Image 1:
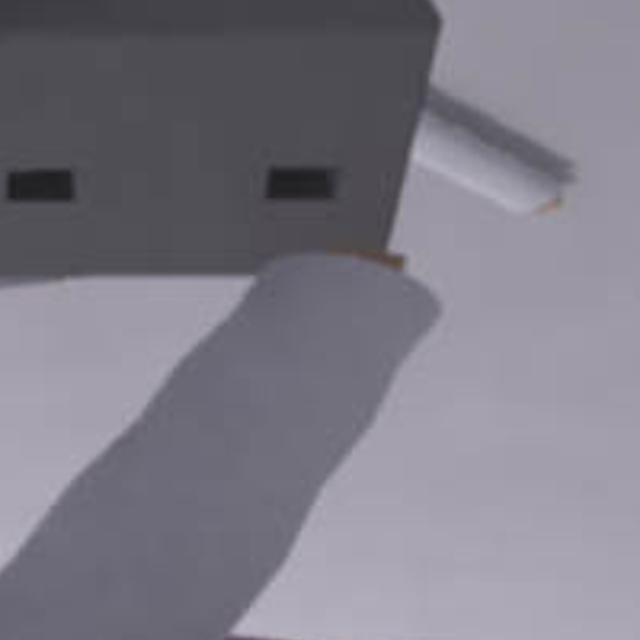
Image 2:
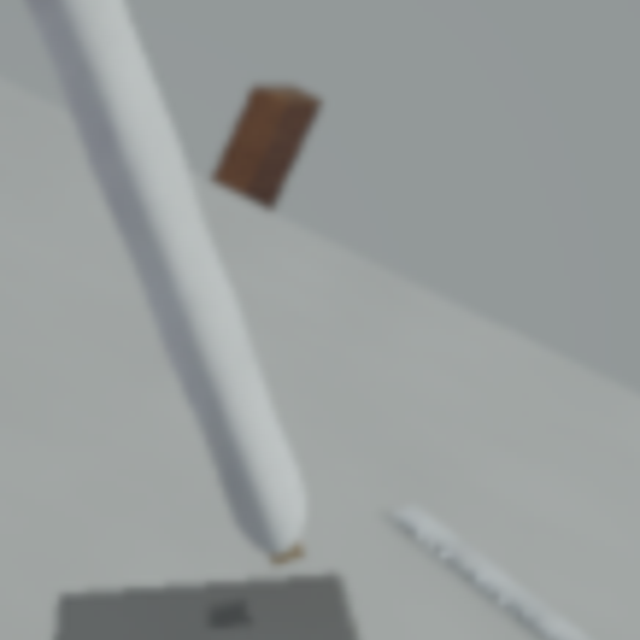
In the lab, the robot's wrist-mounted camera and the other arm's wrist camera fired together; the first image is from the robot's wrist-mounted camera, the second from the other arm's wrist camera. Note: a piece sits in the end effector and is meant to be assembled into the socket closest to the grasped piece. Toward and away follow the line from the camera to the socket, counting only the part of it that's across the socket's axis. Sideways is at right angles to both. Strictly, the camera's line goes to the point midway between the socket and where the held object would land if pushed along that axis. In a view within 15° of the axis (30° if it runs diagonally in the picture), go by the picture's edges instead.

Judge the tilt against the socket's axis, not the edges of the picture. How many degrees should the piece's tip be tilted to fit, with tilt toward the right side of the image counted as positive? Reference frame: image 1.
-21°

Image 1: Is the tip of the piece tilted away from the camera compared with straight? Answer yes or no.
yes

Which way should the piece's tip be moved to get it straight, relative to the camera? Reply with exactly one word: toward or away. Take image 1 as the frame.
toward

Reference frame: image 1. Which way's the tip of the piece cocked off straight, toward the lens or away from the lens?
Away

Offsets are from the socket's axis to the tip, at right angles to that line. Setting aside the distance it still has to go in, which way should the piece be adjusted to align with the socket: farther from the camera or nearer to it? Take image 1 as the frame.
Nearer

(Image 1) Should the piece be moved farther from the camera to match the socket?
No

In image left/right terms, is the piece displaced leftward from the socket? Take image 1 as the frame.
No

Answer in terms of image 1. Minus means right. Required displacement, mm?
2.3 mm
